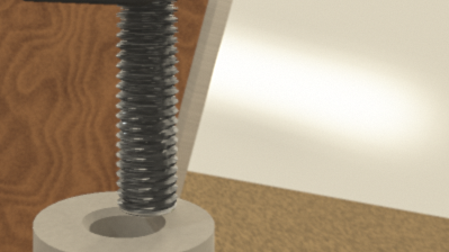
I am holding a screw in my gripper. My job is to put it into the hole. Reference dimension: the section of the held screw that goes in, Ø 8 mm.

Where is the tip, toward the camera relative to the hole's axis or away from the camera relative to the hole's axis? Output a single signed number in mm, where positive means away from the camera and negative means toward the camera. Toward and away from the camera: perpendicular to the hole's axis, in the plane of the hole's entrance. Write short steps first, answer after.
Tip at [147, 206], hole at [123, 221]
Gap along the axis ≈ 2.1 mm
Pushed straight in, it lands at [147, 222]
Its miss has a component of 0.4 px toward the camera
Scale that way ≈ 2.87 px/mm
Offset = 0.4 / 2.87 = 0.1 mm
Final answer: -0.1
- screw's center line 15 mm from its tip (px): [147, 93]
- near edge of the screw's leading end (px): [147, 217]
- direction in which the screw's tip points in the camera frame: [0.01, 0.99, 0.16]
